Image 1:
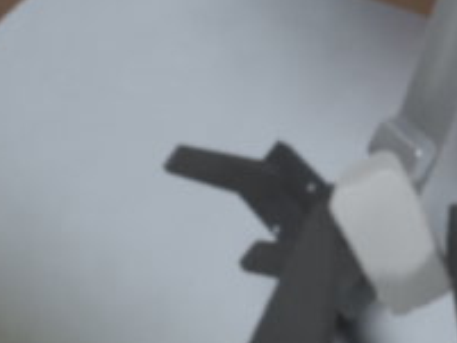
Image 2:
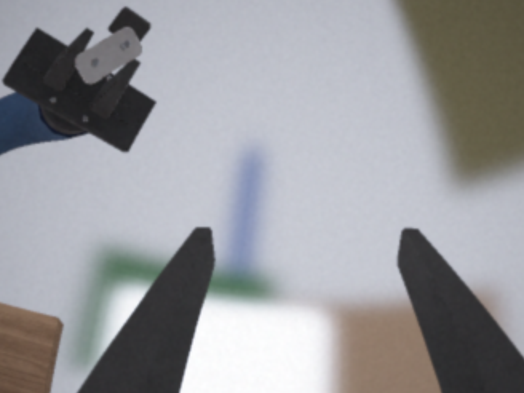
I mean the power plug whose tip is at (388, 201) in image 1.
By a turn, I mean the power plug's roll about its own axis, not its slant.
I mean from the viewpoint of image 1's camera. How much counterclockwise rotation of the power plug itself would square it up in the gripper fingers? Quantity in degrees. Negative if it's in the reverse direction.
-27

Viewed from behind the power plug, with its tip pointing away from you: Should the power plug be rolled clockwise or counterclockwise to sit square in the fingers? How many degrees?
Clockwise, 27°

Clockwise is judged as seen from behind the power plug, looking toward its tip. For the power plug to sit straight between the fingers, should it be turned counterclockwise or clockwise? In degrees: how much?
Clockwise, 27°
